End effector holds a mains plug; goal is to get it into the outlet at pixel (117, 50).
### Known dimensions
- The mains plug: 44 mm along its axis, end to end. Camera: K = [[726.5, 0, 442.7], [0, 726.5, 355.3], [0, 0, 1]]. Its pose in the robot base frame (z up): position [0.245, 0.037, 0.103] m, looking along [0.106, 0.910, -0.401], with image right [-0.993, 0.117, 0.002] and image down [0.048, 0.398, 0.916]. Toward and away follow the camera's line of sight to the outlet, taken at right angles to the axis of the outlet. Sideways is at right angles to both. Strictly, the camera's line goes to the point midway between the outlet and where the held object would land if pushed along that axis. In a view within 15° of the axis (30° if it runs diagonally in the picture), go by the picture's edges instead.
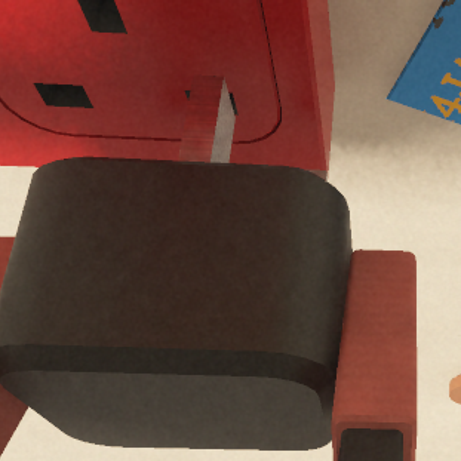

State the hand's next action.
Move the mains plug 16.2 mm left and 2.0 mm toward the camera. Then slide it straight in.

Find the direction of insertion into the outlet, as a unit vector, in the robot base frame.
[0.00, 0.00, -1.00]

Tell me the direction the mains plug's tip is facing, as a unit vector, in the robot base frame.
[0.00, 0.00, -1.00]

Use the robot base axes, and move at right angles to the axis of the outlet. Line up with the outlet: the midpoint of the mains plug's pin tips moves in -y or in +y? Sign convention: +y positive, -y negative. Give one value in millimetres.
-10.3

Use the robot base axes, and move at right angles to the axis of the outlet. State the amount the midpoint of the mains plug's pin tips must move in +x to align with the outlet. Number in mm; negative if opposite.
12.6

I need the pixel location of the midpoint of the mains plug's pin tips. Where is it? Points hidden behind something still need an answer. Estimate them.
(226, 131)

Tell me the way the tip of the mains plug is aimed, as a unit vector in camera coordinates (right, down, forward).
[0.00, -0.92, 0.40]

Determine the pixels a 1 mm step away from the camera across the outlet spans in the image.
5.1

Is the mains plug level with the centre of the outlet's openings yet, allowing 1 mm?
no

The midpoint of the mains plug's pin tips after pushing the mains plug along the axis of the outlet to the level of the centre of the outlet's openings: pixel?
(231, 96)

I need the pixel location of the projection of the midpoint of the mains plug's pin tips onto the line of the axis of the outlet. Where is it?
(108, 87)
